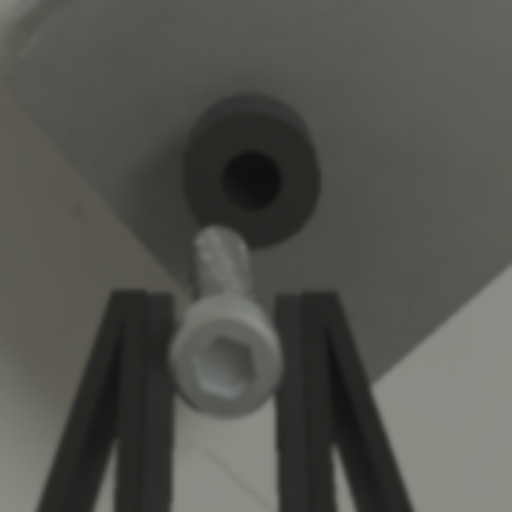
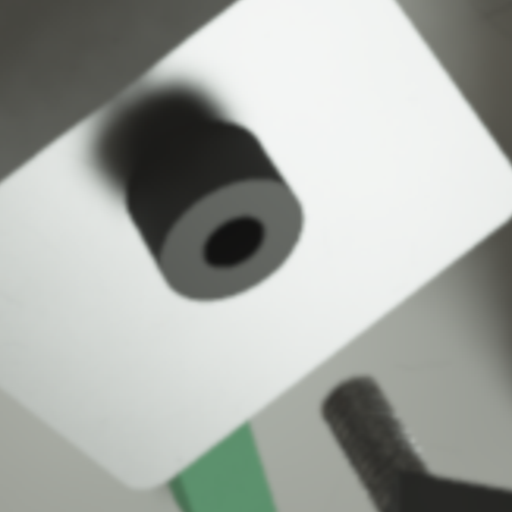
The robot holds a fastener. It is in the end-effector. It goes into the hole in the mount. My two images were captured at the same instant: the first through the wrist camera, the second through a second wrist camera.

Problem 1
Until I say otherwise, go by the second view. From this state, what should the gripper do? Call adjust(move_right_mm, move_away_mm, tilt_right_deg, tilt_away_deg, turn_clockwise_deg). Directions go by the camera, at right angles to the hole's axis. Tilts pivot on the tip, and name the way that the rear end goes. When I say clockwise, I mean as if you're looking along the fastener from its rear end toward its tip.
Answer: adjust(-1.5, 3.6, 1, -1, 0)
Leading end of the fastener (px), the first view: (217, 255)
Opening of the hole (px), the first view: (251, 180)
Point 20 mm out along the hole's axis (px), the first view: (255, 232)
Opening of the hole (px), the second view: (234, 242)
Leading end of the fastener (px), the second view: (348, 396)
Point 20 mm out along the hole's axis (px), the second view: (319, 383)
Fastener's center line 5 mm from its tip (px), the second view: (373, 438)
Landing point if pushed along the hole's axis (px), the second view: (234, 213)
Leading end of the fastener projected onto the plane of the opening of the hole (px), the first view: (217, 187)
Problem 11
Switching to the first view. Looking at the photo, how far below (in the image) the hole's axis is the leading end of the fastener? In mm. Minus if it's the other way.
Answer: 1
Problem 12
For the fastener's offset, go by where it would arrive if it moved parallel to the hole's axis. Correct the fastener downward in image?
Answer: No
